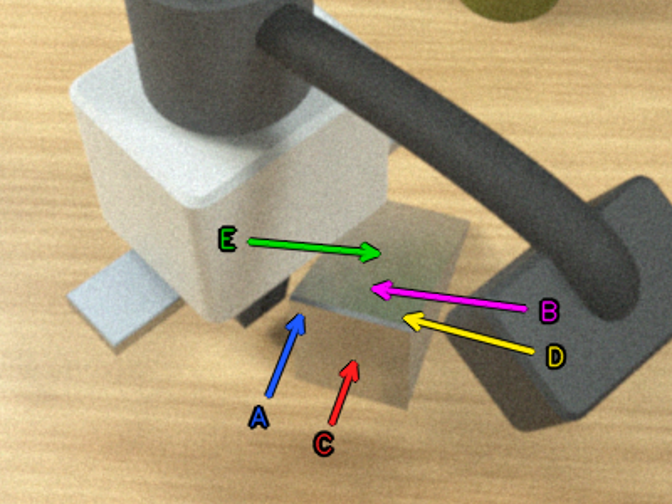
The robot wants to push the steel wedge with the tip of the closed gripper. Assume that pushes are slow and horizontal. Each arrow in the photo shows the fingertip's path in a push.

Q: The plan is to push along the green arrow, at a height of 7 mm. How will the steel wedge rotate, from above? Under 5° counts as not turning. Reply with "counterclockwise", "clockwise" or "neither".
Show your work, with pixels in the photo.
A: The push goes from (250, 241) to (376, 253).
In the photo, it goes mostly right.
The center of mass is at (375, 300). Projected to the push's height, it's at (375, 316).
The push's line passes above the center of mass.
Pushing right, above the center of mass, turns it clockwise.
Answer: clockwise
